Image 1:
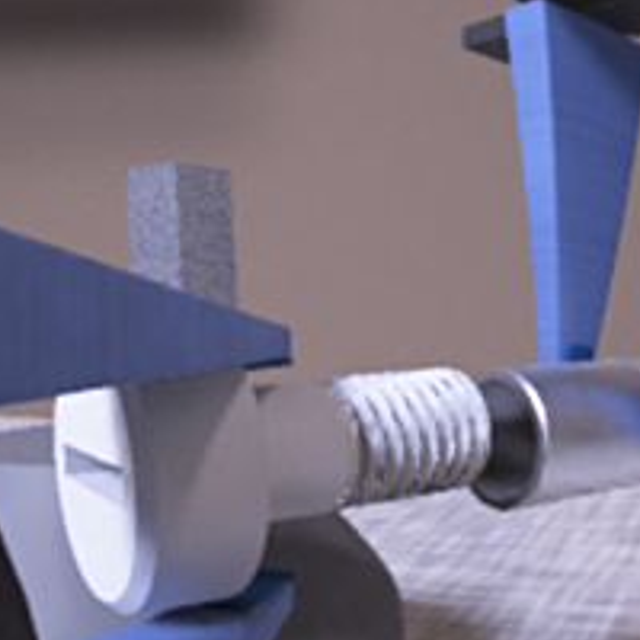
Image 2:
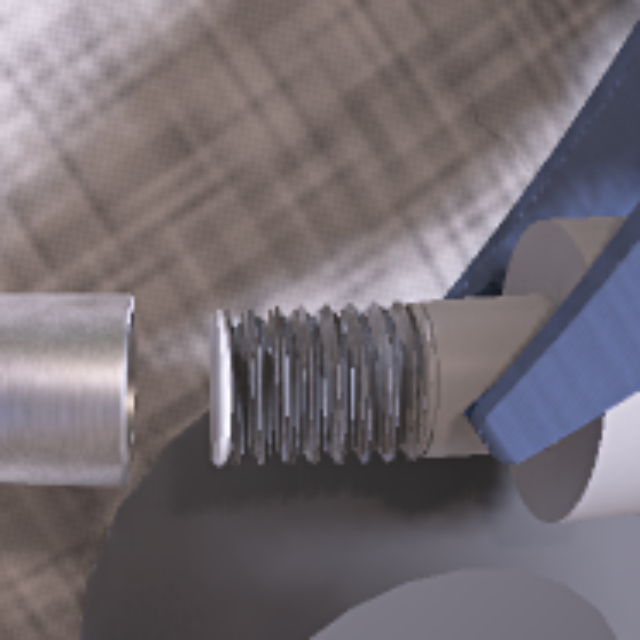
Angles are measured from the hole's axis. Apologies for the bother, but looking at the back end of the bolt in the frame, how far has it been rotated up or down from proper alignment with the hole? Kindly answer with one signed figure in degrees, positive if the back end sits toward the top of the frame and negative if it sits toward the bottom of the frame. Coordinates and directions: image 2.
+2°
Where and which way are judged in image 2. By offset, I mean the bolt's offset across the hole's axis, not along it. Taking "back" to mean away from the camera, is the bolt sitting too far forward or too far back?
too far forward
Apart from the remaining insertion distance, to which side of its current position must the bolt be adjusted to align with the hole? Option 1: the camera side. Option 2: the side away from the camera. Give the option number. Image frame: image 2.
2
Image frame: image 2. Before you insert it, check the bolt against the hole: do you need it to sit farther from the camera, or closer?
Farther
